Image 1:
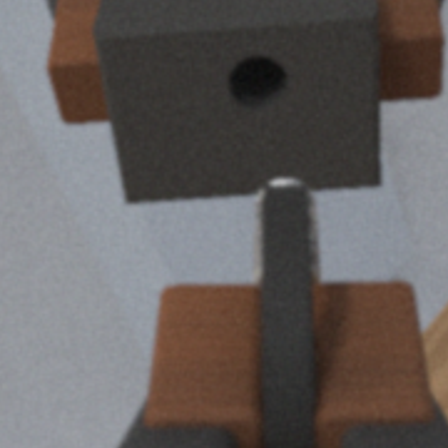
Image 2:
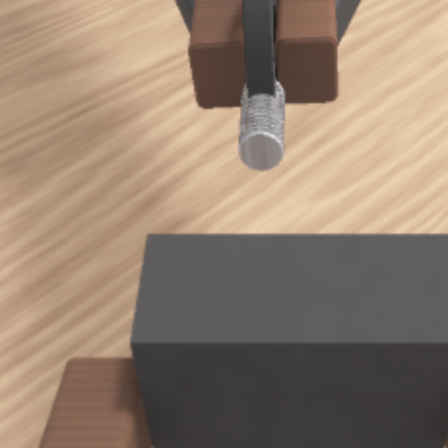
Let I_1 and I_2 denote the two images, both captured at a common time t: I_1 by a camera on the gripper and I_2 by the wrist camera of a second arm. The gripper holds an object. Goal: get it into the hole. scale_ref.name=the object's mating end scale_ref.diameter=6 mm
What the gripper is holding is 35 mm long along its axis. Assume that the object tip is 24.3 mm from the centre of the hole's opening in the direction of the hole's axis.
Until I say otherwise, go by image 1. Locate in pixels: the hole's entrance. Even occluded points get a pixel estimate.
[258, 84]
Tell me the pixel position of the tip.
[285, 204]
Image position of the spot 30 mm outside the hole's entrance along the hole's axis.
[255, 234]
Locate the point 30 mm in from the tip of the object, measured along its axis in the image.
[289, 419]
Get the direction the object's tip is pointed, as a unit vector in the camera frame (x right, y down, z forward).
[0.00, -0.64, 0.77]
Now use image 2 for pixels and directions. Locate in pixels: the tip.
[260, 153]
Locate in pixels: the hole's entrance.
[280, 282]
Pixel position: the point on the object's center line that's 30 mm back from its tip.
[266, 30]
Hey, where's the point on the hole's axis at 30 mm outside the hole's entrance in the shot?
[283, 123]
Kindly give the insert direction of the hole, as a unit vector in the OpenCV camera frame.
[0.00, 0.79, -0.62]
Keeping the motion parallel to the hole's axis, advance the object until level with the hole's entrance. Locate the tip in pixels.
[255, 286]
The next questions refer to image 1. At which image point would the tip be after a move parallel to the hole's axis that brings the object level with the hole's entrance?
[283, 86]
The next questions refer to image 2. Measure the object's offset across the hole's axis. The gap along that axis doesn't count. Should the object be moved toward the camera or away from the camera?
toward the camera
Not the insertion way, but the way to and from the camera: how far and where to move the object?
0.7 mm closer to the camera
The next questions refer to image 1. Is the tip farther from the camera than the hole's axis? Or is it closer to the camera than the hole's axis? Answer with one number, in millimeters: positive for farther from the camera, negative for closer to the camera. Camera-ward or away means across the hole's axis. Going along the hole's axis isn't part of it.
0.3
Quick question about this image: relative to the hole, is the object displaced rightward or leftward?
It's displaced rightward.
